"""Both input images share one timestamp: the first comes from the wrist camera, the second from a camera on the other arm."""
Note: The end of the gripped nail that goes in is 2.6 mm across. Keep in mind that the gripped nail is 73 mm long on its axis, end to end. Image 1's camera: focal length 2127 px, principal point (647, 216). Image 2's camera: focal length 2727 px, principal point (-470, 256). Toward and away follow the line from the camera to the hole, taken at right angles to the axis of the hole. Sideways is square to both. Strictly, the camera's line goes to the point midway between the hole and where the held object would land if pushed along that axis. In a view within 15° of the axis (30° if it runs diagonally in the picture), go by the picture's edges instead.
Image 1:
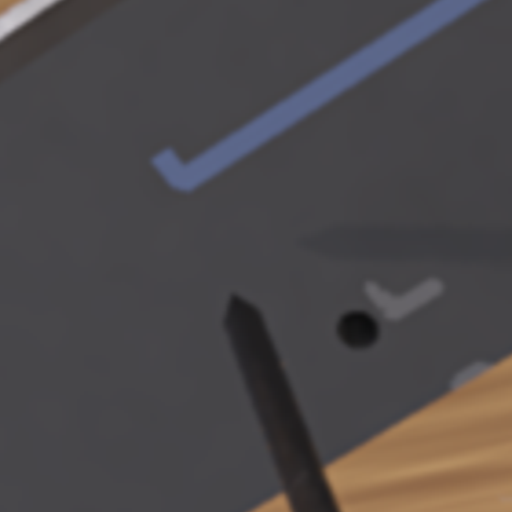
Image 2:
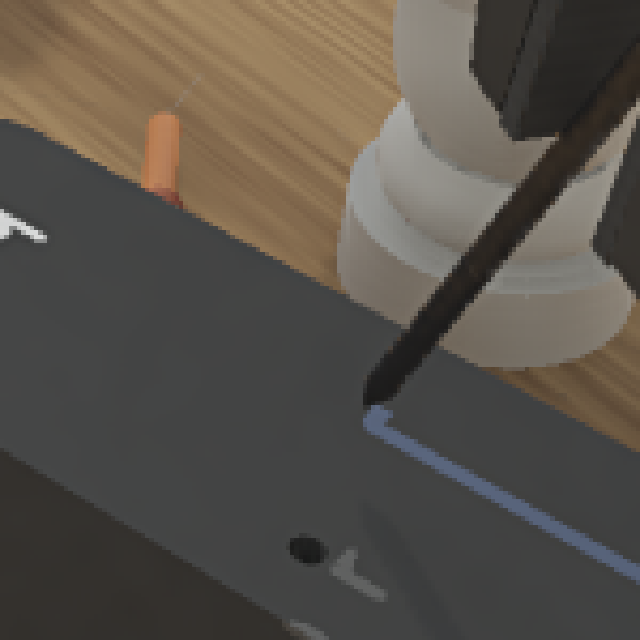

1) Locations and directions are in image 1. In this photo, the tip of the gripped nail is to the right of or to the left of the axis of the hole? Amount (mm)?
9 mm left
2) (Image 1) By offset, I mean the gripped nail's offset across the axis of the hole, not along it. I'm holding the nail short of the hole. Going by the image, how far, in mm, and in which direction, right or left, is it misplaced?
9 mm, left
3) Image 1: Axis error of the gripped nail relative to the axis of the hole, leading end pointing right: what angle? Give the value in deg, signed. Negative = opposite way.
-19
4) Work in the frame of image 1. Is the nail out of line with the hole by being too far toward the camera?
Yes
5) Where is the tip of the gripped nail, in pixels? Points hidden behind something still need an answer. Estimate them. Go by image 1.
(233, 295)
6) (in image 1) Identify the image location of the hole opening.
(358, 330)
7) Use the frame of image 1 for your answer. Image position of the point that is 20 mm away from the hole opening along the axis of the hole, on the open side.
(313, 466)
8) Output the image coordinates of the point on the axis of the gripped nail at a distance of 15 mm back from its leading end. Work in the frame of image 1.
(273, 401)
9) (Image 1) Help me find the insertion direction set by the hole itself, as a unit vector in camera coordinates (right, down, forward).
[0.02, -0.38, 0.92]
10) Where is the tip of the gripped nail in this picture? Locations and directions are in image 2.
(364, 406)
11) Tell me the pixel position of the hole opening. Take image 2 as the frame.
(307, 550)
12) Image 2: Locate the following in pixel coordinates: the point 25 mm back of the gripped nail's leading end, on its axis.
(475, 269)
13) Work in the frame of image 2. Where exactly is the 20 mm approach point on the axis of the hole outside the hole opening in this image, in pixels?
(361, 378)
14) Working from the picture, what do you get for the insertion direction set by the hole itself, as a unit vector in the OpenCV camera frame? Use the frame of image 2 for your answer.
[-0.01, 0.73, 0.68]
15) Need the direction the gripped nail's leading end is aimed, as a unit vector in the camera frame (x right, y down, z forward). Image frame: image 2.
[-0.05, 0.45, 0.89]
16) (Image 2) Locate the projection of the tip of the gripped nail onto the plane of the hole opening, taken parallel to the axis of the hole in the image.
(342, 475)
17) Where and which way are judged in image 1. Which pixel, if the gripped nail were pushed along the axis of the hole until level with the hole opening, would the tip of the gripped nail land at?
(256, 246)
